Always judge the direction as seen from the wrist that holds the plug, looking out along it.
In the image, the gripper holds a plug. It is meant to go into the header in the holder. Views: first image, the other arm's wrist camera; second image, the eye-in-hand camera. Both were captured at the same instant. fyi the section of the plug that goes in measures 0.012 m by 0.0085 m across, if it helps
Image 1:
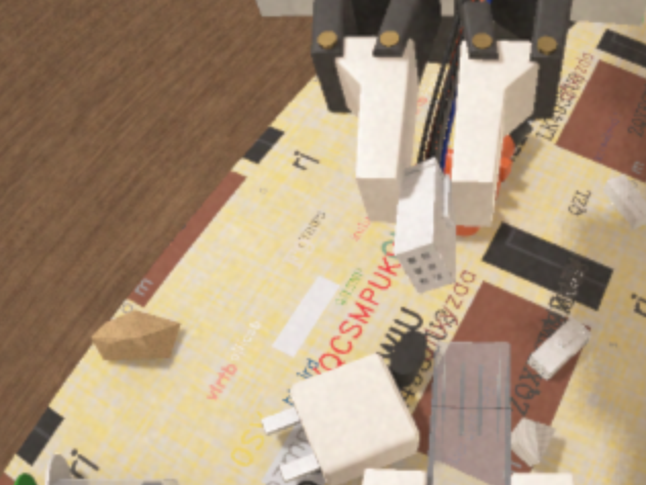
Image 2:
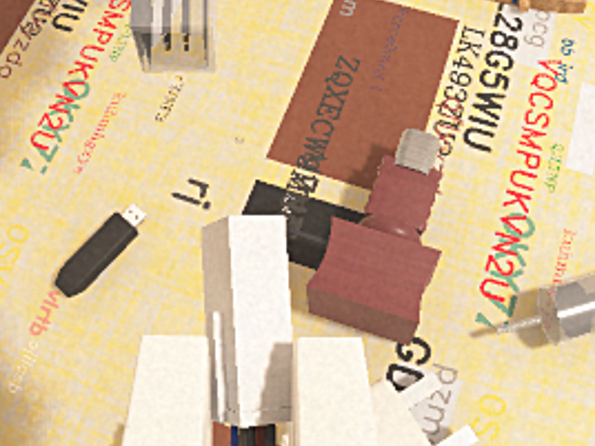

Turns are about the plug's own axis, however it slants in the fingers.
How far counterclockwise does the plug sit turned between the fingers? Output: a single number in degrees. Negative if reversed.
-22.7
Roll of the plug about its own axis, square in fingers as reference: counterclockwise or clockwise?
Clockwise
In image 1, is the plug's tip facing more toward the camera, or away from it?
Toward
